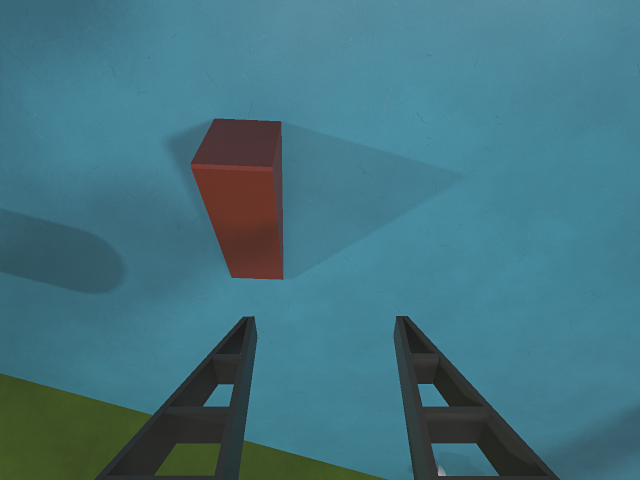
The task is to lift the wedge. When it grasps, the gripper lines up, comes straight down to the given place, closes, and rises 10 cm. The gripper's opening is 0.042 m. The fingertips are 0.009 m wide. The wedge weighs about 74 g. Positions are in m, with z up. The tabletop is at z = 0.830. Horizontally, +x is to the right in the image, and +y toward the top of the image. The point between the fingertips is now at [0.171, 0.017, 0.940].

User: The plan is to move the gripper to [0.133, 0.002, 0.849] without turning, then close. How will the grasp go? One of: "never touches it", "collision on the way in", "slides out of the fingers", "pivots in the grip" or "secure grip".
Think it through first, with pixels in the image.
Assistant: Open fingertips: [205, 203] and [290, 203]
Their height above the table: 0.019 m
Way in: clear.
The fingers overlap it by 0.015 m from their tips.
Width at the pads: 0.032 m
Once gripped, the pads press on it head-on.
Weight: about 74 g
Center of mass: [248, 200], 0.001 m horizontally from the middle of where it's gripped
The pads can hold that.
Answer: secure grip

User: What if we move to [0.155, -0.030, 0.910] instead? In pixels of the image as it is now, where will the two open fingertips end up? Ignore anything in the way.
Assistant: [237, 343] and [335, 343]

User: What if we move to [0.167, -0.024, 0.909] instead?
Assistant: [264, 333] and [363, 333]

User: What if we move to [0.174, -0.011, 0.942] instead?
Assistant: [270, 385] and [394, 385]

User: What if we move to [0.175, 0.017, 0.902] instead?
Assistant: [278, 247] and [390, 247]
